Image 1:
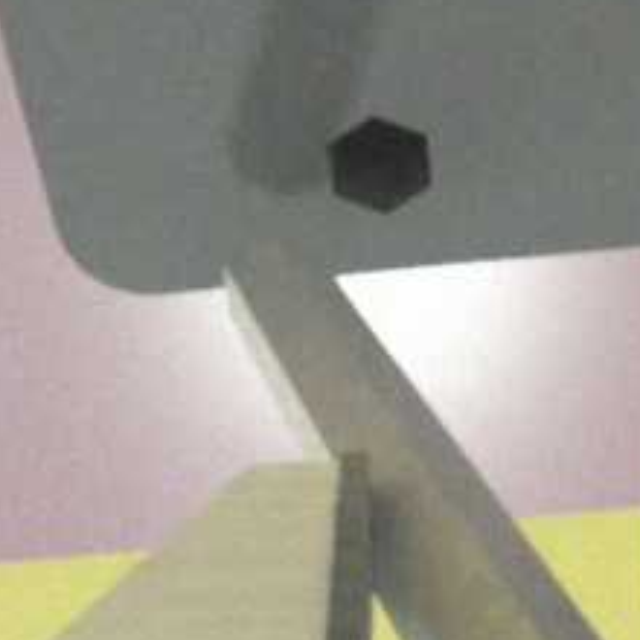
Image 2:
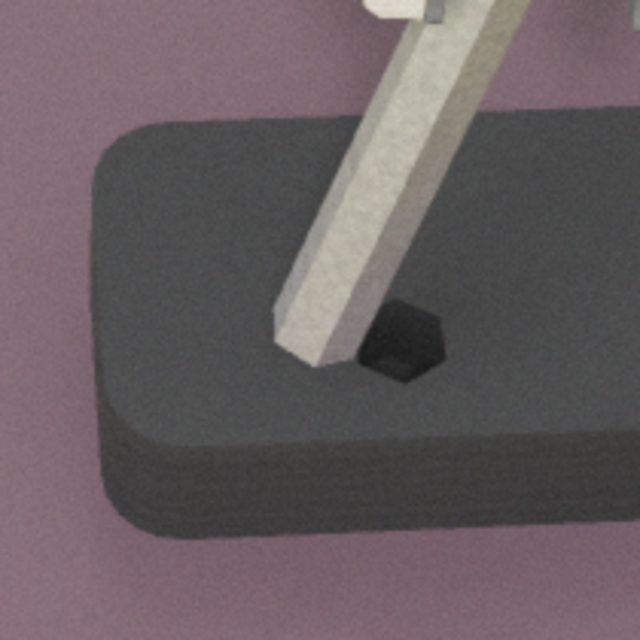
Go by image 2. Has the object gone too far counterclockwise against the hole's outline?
No
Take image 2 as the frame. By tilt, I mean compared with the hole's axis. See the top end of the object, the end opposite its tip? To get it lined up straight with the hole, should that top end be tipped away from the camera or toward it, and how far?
Toward the camera, 15.6 degrees.
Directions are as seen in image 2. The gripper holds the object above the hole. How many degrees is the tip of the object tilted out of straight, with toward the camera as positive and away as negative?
+15.6°
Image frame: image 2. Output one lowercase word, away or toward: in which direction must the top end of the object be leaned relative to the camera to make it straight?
toward
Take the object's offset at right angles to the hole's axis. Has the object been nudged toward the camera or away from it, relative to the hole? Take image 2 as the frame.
Toward it
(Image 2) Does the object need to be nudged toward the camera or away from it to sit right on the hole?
Away from it
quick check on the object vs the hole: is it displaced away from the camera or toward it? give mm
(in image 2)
toward the camera, 6 mm
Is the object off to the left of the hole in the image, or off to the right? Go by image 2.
It's off to the left.
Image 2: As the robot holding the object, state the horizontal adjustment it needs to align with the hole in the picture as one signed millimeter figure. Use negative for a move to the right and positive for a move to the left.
-7 mm
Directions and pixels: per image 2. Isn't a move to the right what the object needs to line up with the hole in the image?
Yes
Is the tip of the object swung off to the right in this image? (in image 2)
No.
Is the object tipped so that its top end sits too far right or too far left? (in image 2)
right
